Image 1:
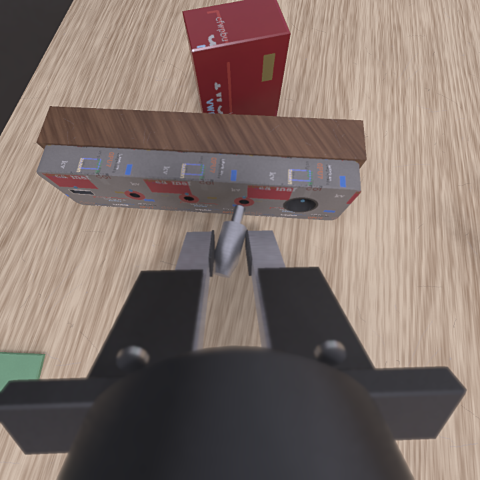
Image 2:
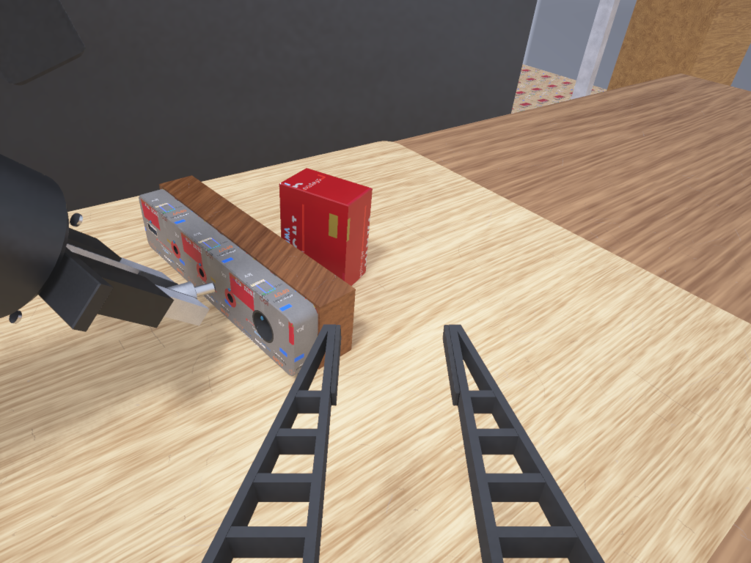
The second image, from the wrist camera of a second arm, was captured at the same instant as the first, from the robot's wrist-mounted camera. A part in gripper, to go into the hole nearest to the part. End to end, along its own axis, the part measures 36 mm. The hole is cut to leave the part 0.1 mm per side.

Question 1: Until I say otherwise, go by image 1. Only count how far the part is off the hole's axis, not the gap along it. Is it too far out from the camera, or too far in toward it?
Too far in toward the camera, 10.5 mm.
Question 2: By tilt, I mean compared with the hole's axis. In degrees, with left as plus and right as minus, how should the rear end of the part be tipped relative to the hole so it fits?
-10°
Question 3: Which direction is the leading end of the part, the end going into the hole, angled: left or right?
right
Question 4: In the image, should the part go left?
No
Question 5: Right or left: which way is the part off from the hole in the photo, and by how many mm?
Left, 1.7 mm
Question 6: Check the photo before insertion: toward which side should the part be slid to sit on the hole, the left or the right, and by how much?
The right, 1.7 mm
